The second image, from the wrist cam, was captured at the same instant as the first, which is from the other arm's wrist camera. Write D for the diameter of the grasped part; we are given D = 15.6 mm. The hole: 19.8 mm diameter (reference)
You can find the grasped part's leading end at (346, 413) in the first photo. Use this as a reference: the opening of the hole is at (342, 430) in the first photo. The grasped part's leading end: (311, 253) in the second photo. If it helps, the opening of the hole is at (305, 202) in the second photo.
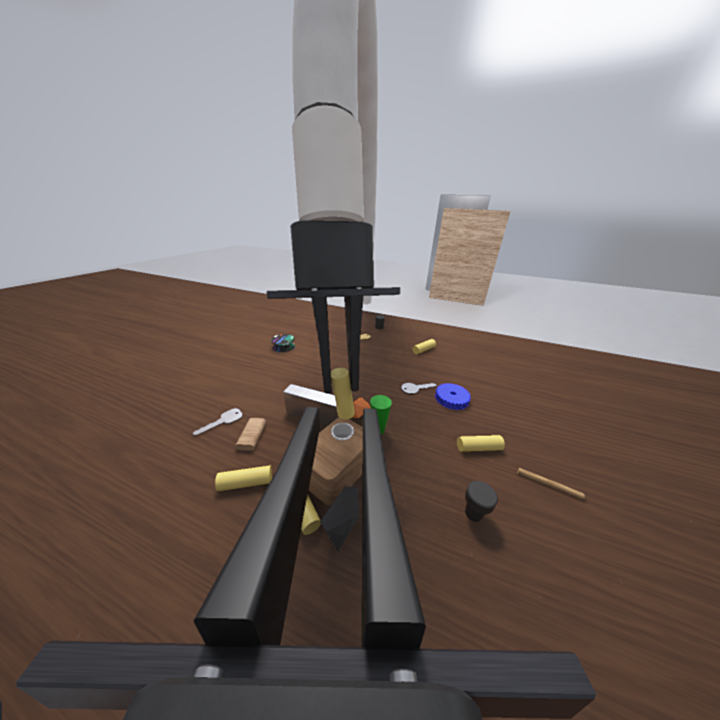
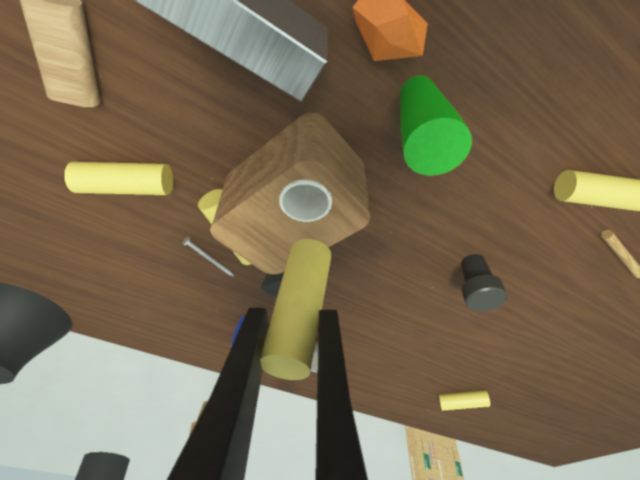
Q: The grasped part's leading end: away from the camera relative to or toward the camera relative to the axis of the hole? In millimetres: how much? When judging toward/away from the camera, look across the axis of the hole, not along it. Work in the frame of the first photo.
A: 3.0 mm toward
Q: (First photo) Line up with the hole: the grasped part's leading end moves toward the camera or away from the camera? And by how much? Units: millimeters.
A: 3.0 mm away
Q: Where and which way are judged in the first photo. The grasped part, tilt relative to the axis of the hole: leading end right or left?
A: right
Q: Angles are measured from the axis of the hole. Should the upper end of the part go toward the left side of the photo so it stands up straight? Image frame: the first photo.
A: No
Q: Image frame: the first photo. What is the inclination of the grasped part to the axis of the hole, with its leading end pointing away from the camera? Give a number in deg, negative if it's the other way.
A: +1.3
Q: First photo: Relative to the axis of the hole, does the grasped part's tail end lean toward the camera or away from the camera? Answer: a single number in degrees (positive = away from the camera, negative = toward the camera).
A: -1.3
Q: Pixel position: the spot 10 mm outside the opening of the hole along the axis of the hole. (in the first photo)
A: (342, 423)
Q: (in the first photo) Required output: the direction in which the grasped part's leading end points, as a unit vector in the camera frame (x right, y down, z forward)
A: [0.10, 0.84, 0.54]
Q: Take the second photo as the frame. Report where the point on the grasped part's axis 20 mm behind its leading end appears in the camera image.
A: (301, 295)
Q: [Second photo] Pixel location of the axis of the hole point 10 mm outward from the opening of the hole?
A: (304, 218)
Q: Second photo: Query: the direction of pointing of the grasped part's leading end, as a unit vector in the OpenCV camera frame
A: [0.15, -0.71, 0.69]
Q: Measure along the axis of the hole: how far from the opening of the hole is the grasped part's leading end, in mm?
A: 25.5 mm
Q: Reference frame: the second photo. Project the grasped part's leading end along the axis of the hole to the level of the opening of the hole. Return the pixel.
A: (312, 209)
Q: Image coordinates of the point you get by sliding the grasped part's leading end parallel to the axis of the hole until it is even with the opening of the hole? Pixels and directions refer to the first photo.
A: (346, 432)
